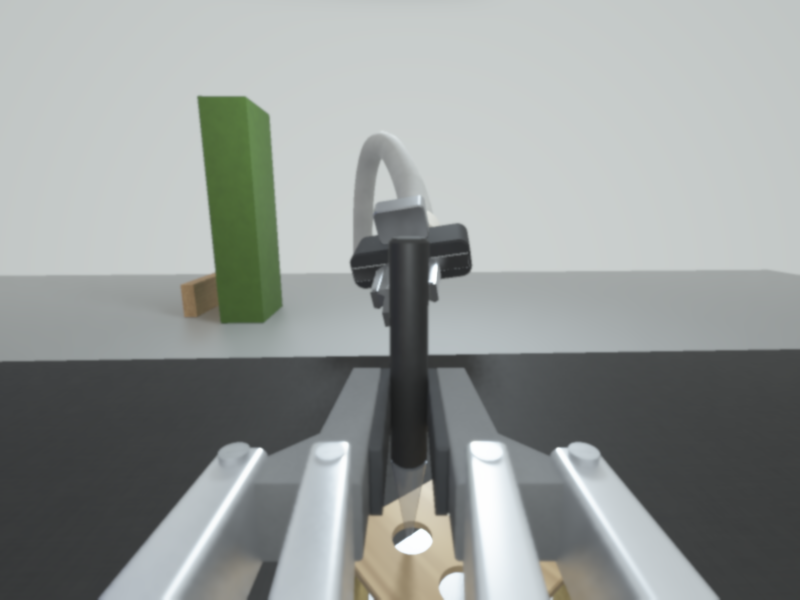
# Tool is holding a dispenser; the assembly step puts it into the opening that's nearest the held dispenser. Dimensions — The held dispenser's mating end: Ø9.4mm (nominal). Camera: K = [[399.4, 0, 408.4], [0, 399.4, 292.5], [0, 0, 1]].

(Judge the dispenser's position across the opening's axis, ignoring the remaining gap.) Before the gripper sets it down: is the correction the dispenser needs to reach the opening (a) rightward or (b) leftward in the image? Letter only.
a
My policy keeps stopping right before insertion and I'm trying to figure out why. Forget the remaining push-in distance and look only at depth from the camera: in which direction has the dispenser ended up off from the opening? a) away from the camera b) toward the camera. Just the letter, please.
b
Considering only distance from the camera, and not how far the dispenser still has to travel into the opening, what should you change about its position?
Move it farther from the camera
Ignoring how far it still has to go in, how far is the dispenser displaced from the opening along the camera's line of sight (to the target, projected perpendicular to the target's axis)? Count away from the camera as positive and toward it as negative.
-0.6 mm
